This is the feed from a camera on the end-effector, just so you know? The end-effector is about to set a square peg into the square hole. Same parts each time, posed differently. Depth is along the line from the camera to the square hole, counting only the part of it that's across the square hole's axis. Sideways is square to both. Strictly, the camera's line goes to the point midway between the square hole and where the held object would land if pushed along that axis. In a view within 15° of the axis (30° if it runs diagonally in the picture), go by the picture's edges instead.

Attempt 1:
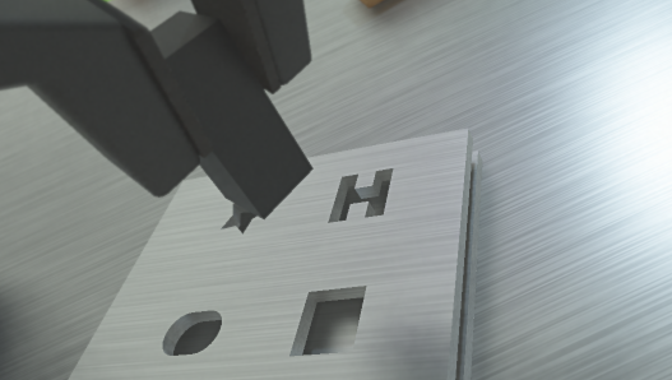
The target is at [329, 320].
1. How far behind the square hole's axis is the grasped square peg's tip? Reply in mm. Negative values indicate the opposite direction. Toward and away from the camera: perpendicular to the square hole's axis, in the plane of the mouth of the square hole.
+4
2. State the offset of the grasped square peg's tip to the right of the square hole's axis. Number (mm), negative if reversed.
+6
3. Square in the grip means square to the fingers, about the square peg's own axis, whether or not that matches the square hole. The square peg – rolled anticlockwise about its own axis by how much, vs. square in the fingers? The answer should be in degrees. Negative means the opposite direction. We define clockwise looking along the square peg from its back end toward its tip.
0.0
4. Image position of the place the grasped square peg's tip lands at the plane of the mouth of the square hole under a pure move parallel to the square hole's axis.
[344, 281]
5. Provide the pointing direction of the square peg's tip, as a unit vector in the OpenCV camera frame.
[0.30, 0.76, 0.57]

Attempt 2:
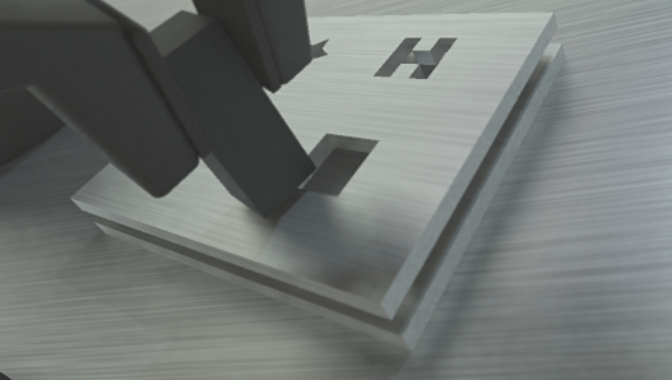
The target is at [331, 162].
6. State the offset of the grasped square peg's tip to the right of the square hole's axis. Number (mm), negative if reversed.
-9
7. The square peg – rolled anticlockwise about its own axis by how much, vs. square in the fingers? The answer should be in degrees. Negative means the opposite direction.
-3.9
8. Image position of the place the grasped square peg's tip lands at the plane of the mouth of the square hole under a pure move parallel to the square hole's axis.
[279, 189]
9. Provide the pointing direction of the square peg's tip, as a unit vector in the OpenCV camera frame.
[0.33, 0.76, 0.56]

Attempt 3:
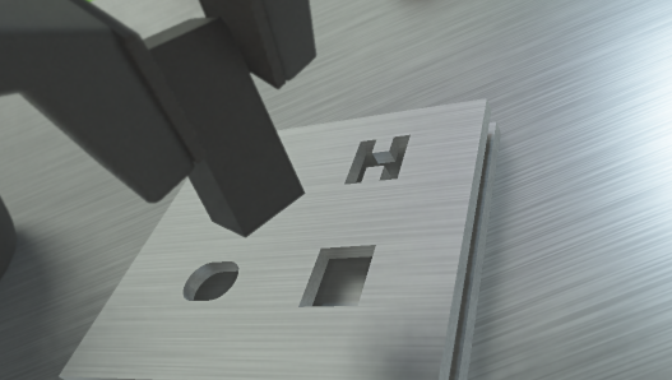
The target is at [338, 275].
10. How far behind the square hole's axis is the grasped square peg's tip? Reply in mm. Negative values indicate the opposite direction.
-3
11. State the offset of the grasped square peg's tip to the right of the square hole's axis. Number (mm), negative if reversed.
-3
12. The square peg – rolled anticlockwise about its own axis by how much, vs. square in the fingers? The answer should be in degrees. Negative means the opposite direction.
+0.8
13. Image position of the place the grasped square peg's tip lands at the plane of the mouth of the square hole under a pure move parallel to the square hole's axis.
[333, 297]
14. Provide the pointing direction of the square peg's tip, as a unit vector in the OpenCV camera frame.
[0.30, 0.89, 0.34]

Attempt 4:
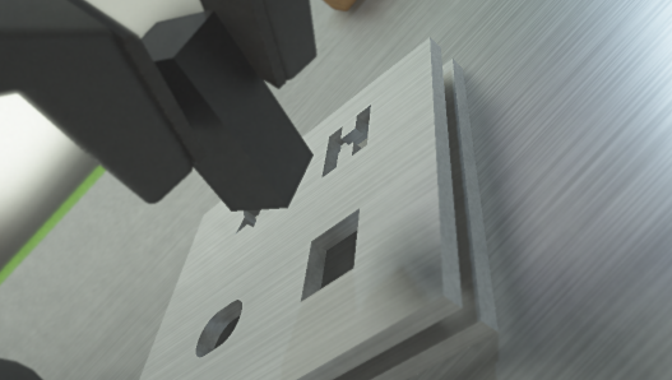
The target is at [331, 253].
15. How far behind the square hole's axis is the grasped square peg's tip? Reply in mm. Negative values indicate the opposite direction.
+3
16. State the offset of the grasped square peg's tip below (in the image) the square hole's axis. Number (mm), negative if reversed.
-4
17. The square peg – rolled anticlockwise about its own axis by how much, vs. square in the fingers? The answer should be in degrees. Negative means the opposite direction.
+24.6
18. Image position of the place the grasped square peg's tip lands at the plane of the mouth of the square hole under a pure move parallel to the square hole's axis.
[339, 226]
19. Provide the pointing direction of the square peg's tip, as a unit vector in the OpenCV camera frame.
[0.33, 0.76, 0.56]

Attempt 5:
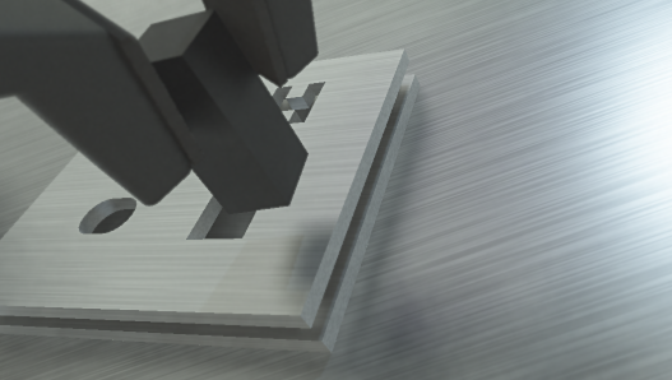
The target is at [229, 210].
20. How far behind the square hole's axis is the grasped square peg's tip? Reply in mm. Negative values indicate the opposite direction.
-12
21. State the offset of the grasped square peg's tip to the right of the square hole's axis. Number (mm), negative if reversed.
+7
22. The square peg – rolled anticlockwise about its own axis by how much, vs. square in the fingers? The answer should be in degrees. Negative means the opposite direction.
+31.0
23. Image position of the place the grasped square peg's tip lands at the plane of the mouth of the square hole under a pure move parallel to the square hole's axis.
[295, 218]
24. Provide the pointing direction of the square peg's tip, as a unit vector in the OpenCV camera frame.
[0.30, 0.76, 0.58]

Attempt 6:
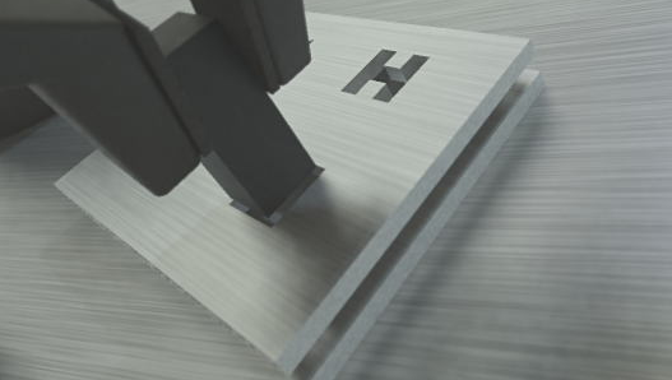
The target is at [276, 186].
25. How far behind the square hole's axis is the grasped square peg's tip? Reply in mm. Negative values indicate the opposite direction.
0
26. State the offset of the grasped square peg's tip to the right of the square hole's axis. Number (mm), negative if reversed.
0
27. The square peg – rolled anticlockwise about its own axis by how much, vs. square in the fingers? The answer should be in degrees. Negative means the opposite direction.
0.0
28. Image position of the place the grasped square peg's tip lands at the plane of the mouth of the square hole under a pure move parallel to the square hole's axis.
[276, 186]
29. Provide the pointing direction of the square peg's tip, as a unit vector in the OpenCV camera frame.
[0.33, 0.76, 0.56]

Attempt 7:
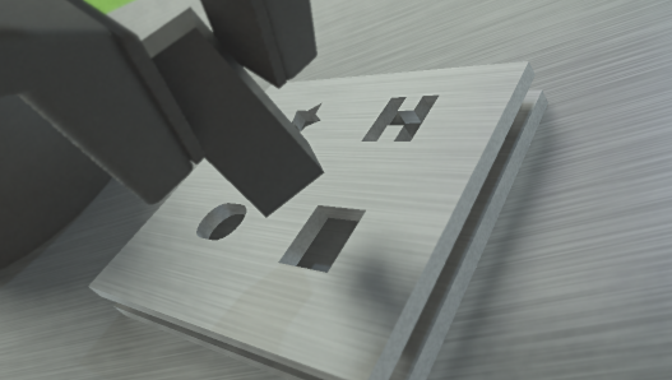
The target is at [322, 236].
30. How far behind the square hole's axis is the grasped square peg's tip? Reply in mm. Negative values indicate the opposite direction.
0
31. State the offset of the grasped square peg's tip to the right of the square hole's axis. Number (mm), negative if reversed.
+2
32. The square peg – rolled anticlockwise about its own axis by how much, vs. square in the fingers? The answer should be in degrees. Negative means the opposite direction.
-24.8
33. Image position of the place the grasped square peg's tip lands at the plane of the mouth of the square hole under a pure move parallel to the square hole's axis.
[330, 227]
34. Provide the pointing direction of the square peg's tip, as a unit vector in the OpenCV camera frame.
[0.46, 0.72, 0.52]
